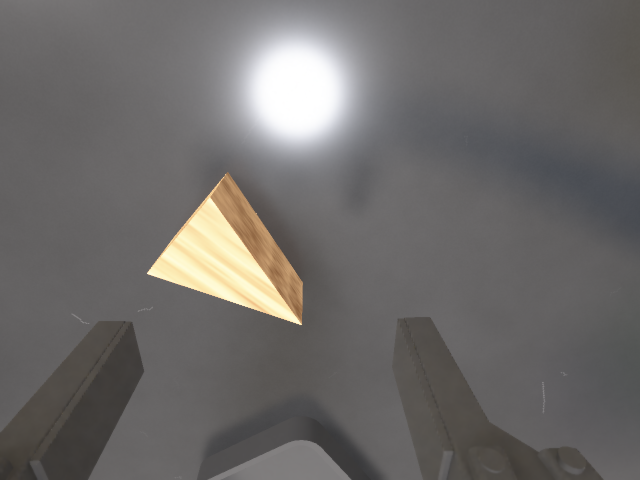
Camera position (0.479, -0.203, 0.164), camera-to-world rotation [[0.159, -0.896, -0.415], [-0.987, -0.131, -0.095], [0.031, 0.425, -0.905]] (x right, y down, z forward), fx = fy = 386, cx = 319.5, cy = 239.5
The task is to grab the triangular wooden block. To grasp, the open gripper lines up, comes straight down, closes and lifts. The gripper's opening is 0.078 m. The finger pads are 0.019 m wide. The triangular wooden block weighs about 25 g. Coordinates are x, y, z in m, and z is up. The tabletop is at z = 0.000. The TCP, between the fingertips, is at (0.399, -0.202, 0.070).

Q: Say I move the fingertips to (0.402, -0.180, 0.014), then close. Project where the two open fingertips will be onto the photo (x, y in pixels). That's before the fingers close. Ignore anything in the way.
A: (137, 245) and (320, 244)

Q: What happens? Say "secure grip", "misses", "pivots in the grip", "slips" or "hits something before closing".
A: secure grip
